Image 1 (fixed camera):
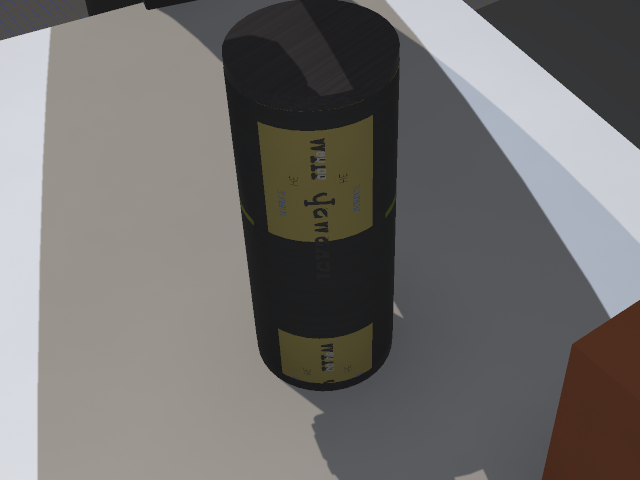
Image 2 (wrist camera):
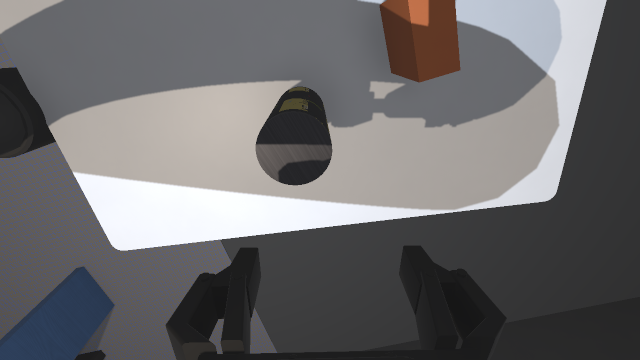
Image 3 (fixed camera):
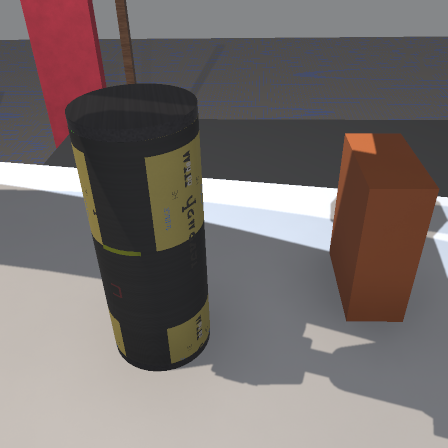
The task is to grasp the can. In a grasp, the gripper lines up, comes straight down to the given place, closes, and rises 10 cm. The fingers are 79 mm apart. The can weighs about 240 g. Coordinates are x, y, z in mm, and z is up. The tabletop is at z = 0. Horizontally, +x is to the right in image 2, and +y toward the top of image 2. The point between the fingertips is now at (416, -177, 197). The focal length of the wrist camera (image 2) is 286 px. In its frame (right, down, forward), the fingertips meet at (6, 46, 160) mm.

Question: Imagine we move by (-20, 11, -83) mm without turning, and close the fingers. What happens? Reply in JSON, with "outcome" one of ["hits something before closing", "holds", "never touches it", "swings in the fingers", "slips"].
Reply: {"outcome": "slips"}
